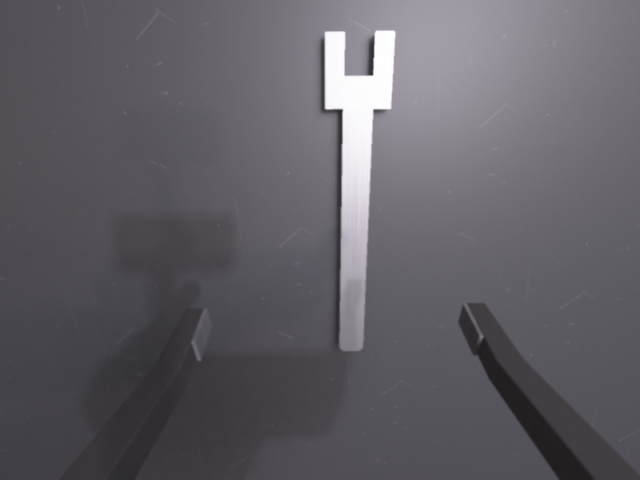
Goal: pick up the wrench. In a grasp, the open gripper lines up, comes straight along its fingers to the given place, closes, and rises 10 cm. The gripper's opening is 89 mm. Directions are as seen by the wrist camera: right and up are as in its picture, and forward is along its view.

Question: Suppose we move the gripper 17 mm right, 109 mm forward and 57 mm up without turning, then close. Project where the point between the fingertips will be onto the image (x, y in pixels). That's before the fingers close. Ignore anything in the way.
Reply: (353, 194)

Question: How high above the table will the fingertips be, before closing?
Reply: 4 mm

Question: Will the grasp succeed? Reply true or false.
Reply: true

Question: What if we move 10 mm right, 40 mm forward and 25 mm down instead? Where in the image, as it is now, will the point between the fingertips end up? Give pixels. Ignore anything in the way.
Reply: (351, 349)

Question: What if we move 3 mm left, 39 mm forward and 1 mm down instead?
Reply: (324, 298)
